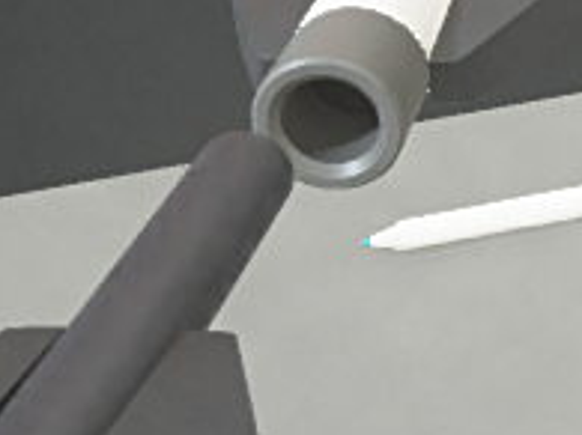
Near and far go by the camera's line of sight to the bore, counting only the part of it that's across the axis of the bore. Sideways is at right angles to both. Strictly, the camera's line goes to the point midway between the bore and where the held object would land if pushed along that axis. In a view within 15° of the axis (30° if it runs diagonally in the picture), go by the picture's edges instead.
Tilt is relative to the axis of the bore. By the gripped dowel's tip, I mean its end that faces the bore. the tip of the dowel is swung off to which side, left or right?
right
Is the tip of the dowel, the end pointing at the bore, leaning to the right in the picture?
Yes
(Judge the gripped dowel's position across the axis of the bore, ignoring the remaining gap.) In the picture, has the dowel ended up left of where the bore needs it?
Yes
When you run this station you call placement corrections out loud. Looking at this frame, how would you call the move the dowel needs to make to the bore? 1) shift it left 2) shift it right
2
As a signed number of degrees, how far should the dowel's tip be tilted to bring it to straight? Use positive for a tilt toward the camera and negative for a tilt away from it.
+1.8°
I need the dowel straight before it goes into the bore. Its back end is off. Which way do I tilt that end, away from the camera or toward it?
Away from the camera.
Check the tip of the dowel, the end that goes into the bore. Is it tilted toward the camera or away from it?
Away from it
